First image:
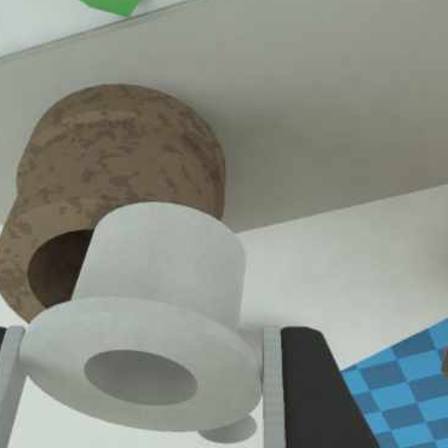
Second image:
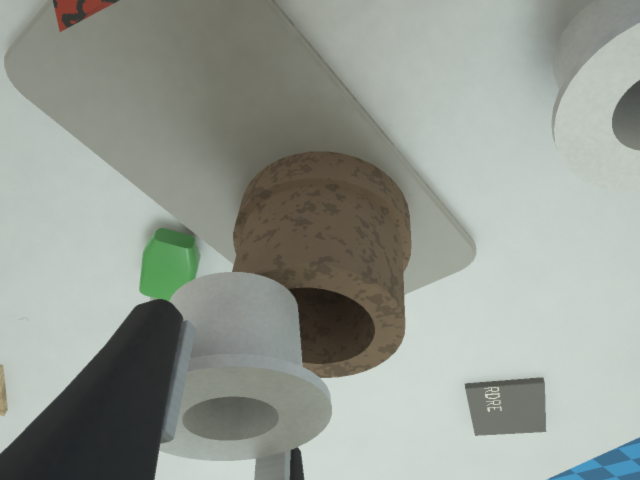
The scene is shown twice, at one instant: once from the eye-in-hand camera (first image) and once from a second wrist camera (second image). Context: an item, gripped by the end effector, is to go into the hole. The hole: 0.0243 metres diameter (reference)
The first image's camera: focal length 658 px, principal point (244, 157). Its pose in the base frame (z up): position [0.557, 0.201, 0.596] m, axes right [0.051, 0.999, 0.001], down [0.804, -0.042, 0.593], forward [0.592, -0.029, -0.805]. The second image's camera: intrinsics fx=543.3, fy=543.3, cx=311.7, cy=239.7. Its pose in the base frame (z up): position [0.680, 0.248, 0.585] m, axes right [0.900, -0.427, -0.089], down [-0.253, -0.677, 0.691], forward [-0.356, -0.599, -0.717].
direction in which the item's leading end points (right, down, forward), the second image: [-0.08, -0.72, 0.69]
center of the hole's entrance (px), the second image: (312, 328)
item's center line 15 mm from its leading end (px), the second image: (231, 388)
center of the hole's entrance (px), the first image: (101, 283)
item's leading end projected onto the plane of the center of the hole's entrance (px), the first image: (171, 238)
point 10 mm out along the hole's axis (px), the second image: (307, 373)
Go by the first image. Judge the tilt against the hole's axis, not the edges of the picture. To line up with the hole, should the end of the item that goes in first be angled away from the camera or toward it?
away
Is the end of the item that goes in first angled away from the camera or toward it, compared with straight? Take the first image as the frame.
toward
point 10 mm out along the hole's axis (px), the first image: (90, 331)
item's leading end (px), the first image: (169, 253)
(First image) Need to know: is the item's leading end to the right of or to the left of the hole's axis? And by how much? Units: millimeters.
right, 9.7 mm
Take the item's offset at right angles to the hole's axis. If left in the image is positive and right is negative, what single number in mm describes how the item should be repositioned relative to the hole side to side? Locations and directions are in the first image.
+9.7 mm
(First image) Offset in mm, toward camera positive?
12.7 mm
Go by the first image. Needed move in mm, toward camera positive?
-12.7 mm
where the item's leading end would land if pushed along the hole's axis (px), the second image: (237, 299)
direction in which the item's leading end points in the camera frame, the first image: [0.10, -0.70, 0.71]
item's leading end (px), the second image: (233, 313)
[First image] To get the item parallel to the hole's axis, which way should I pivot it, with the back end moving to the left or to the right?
right
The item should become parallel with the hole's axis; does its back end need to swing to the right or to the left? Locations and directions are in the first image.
right
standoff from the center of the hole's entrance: 3.5 mm
